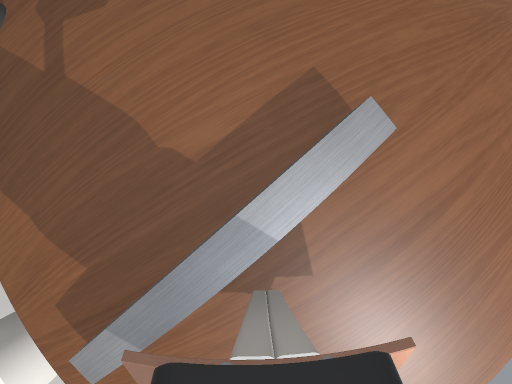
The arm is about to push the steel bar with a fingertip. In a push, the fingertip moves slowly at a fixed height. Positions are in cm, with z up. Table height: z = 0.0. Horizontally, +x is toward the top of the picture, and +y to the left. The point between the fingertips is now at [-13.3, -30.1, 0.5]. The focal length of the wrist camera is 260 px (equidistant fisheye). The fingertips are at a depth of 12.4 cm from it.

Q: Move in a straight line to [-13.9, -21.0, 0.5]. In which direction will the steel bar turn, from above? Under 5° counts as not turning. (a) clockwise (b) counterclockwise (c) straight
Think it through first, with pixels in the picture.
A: The push goes from [265, 295] to [101, 294].
In the picture, it goes mostly left.
The center of mass is at [210, 263]. Projected to the push's height, it's at [212, 259].
The push's line passes below the center of mass.
Pushing left, below the center of mass, turns it clockwise.
Answer: a
